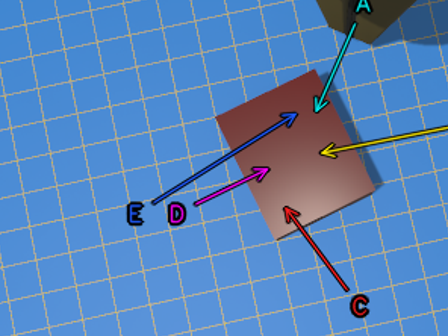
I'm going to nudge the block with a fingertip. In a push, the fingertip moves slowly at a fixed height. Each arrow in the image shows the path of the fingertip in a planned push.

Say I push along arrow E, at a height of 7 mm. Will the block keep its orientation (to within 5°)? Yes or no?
No
